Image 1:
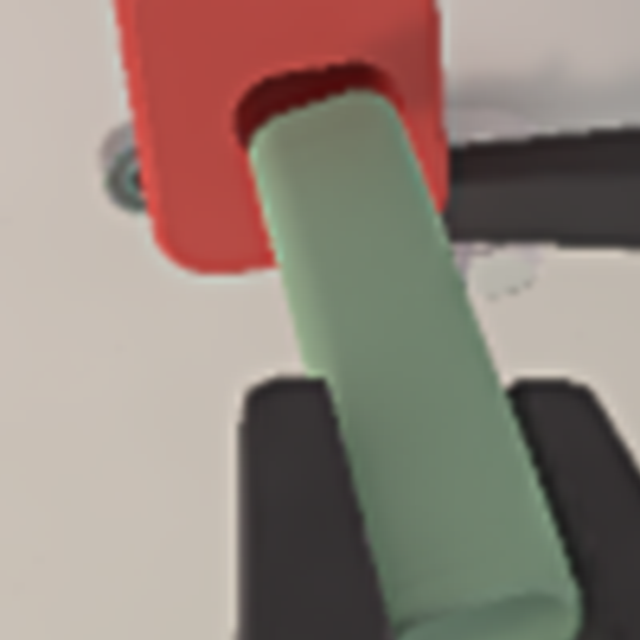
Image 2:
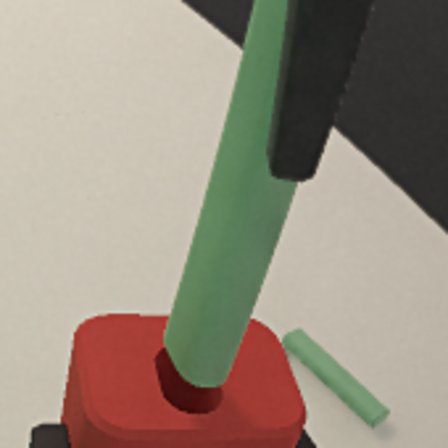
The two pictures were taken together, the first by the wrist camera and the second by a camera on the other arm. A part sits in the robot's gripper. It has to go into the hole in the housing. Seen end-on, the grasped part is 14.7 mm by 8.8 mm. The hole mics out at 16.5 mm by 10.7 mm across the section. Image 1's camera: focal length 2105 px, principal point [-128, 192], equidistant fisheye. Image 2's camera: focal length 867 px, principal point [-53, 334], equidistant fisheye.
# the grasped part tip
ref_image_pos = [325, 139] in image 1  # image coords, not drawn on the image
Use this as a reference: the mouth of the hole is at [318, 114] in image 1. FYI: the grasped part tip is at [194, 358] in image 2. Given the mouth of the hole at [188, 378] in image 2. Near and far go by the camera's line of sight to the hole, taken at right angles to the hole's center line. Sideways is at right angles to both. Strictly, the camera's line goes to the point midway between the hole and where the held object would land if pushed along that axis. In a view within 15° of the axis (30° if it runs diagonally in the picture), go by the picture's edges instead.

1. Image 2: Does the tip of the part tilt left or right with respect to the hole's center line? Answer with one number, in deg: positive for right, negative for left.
-2.6
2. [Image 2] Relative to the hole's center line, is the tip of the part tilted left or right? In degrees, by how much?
left, 2.6°
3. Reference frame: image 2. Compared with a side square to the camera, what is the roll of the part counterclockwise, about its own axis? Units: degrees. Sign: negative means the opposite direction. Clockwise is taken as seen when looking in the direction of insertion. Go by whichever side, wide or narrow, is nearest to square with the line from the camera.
+35.7
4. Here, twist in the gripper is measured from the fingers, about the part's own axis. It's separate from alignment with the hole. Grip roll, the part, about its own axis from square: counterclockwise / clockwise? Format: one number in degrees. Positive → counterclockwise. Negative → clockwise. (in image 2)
+22.7
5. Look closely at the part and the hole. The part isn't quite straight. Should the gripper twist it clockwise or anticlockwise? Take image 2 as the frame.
clockwise
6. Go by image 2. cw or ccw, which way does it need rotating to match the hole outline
cw
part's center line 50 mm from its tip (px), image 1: [432, 480]
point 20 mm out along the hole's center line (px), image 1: [355, 237]
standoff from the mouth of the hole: 4.4 mm
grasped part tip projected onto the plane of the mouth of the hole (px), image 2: [188, 377]
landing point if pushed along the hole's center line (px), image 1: [317, 114]
